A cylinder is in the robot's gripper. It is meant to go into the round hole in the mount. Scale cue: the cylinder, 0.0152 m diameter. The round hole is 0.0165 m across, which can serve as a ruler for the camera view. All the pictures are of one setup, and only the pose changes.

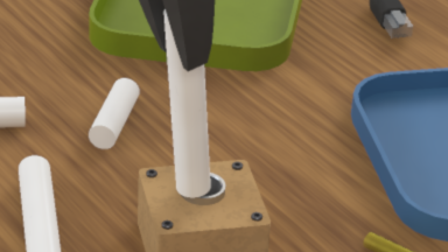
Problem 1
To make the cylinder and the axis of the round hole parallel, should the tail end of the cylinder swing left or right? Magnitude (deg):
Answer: Right, 5 degrees

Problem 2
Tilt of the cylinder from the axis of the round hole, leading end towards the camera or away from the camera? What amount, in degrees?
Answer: Away, 3 degrees

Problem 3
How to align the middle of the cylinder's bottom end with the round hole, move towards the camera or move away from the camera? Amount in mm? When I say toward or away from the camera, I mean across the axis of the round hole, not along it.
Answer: Away, 3.0 mm

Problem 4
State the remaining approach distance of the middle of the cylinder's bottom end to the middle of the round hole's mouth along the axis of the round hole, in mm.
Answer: 0.9 mm

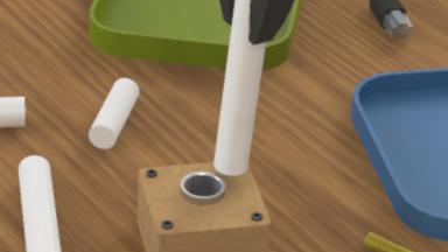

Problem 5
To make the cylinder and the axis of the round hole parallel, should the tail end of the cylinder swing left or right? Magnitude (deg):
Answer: Left, 3 degrees

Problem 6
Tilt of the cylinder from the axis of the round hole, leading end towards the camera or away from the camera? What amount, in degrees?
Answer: Towards, 1 degree

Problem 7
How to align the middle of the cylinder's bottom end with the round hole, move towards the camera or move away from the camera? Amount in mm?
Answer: Towards, 13.5 mm

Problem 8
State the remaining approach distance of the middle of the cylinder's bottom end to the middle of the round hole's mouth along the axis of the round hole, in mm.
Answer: 1.6 mm

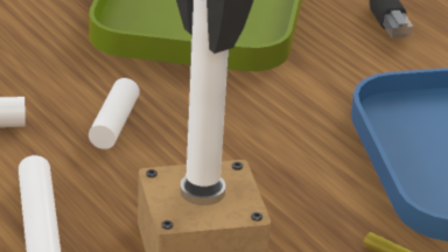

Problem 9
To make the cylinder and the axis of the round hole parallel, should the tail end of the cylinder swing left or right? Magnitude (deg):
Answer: 0 degrees

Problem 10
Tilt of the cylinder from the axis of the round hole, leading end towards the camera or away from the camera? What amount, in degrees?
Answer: 0 degrees

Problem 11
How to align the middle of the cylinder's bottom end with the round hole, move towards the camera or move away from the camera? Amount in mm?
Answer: 0.0 mm

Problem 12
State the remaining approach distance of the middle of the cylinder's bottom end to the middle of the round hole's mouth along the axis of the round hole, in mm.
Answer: 4.9 mm

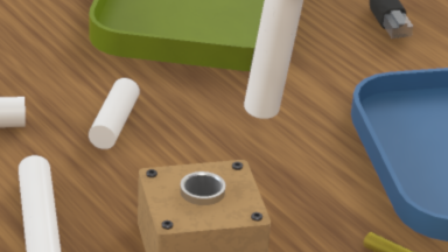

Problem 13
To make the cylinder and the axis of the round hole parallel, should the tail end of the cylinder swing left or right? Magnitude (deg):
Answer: Left, 5 degrees

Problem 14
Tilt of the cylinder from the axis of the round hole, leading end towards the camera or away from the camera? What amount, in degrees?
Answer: Away, 9 degrees

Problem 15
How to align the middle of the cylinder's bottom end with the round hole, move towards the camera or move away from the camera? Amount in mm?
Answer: Towards, 6.0 mm

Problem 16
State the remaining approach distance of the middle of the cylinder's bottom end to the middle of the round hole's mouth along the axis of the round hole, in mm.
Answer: 39.5 mm

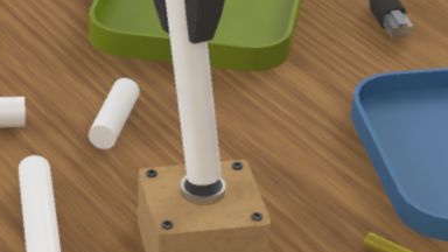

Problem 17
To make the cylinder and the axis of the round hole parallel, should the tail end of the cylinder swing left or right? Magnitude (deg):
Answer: Right, 8 degrees

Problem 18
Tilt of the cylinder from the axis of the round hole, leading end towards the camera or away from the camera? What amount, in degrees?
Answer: Towards, 4 degrees

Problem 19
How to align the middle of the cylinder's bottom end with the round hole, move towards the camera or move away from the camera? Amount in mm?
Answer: Towards, 1.6 mm

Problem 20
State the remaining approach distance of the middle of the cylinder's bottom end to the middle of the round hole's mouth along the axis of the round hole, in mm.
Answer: 3.8 mm

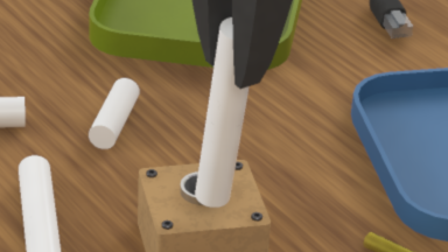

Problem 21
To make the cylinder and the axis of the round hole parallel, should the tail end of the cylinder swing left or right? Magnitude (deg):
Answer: Left, 4 degrees

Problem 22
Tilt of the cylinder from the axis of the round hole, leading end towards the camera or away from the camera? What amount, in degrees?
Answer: Away, 7 degrees

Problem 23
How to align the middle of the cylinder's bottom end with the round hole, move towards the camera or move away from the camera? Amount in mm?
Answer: Away, 13.8 mm

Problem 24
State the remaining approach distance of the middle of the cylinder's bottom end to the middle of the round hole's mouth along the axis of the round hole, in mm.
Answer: 4.9 mm
